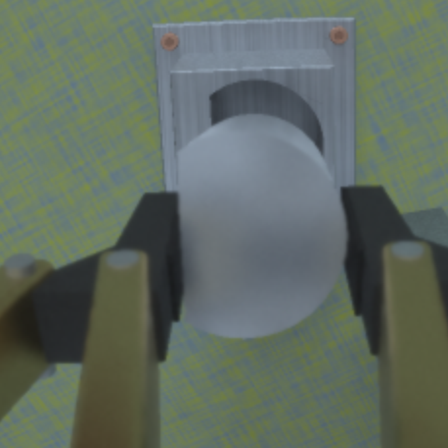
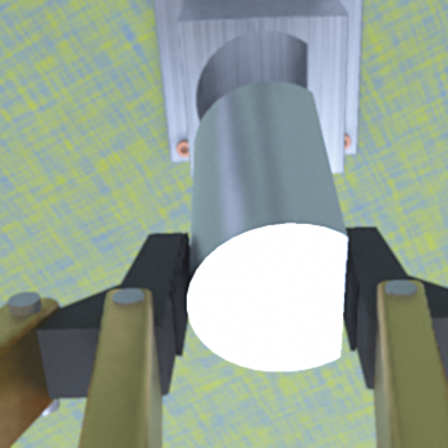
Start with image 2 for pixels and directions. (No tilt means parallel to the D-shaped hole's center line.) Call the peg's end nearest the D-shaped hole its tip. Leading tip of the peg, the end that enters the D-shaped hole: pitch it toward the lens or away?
Away
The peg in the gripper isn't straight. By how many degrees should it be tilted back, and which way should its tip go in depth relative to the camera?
9°, tip away from the camera
